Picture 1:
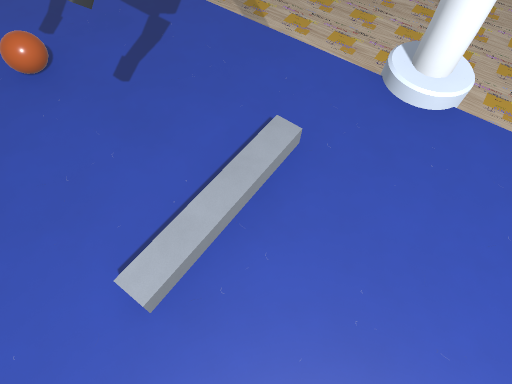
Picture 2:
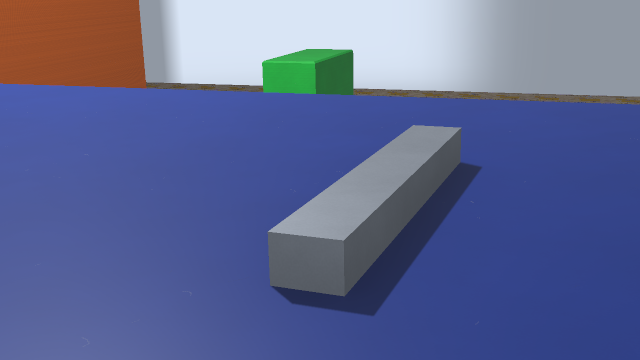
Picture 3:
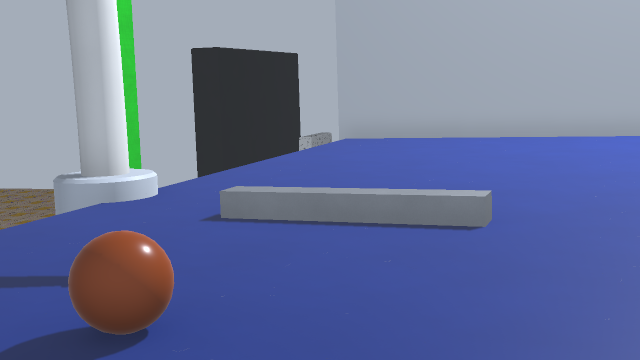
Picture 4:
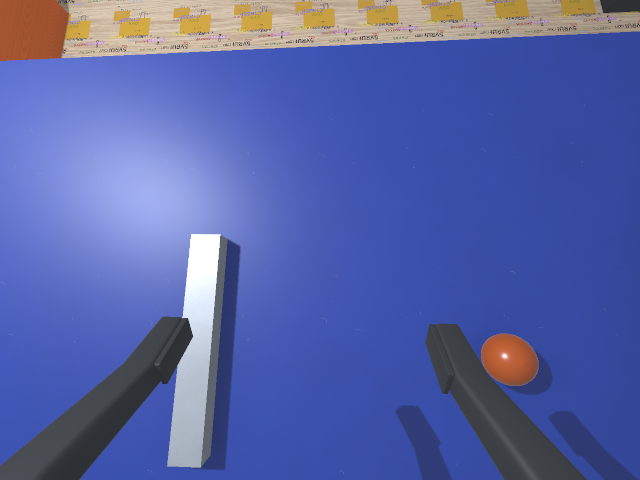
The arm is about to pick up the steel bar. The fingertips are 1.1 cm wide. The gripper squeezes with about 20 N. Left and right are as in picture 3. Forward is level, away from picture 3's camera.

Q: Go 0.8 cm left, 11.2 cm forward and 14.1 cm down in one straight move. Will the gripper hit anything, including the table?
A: No
